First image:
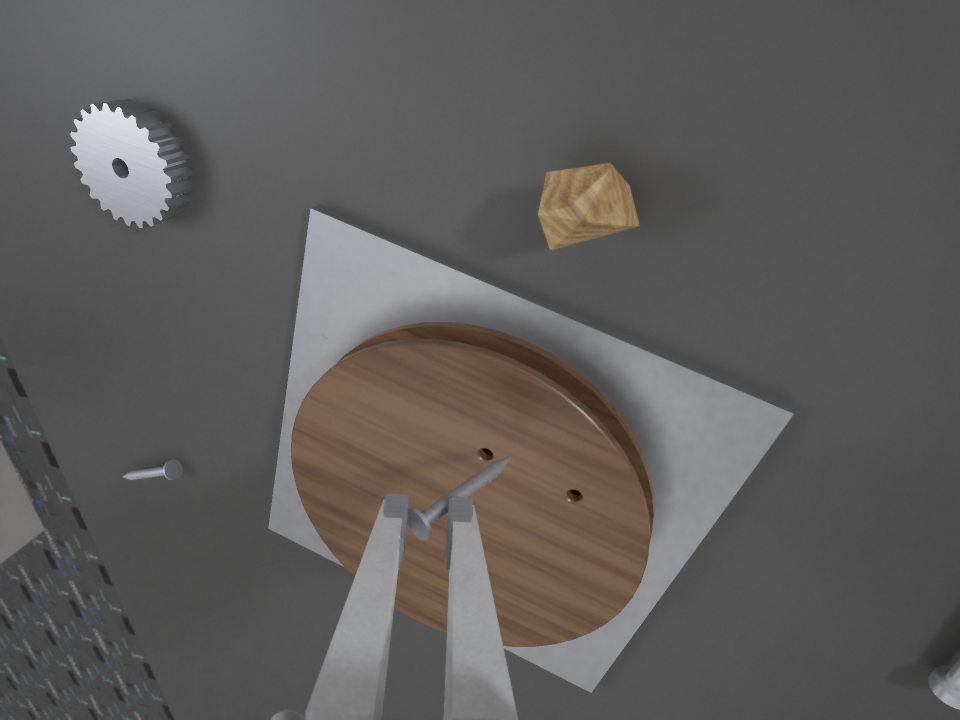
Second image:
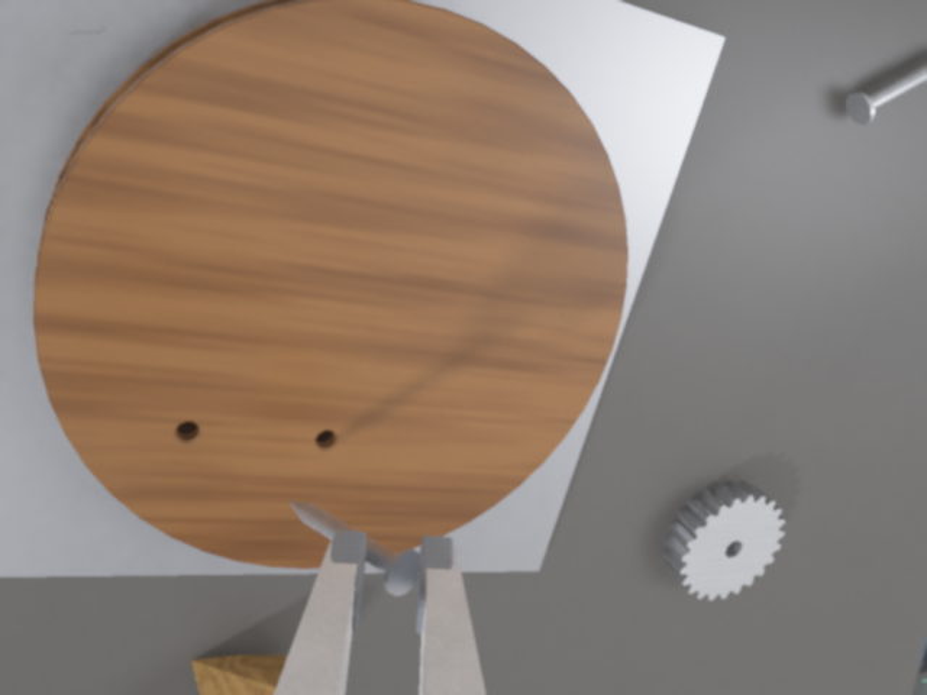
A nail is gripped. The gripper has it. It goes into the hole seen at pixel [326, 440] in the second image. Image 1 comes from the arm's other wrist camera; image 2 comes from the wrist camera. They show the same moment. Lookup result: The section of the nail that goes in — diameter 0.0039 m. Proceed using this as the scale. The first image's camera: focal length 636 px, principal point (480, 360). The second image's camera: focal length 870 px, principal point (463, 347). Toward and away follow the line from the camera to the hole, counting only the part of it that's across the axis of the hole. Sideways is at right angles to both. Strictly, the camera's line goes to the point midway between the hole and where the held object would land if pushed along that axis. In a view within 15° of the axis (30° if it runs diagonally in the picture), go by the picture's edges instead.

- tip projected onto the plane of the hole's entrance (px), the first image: (518, 440)
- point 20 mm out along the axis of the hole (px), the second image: (351, 491)
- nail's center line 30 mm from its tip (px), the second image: (390, 563)
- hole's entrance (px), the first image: (485, 455)

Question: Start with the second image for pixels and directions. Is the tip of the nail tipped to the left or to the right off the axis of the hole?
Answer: left
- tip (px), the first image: (510, 457)
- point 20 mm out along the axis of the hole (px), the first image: (461, 498)
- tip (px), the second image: (290, 502)
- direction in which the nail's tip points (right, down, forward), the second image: [-0.72, -0.25, 0.64]
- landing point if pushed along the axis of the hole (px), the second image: (282, 481)

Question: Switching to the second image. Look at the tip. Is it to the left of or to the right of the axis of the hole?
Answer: left

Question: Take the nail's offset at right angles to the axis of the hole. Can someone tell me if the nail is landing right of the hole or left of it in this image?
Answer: It's landing left of it.
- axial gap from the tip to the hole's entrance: 8.1 mm

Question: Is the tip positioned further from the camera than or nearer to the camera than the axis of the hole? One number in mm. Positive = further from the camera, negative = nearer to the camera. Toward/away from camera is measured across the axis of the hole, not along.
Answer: 5.0

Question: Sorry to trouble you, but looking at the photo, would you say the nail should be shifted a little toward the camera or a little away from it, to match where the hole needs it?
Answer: toward
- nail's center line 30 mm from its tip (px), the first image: (429, 516)

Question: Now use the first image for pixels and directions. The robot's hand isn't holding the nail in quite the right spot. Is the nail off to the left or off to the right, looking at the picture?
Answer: It's off to the right.

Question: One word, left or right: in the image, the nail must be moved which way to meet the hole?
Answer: left

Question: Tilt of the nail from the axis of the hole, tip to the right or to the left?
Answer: right

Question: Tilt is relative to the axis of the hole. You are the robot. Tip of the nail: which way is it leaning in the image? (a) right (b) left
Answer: a
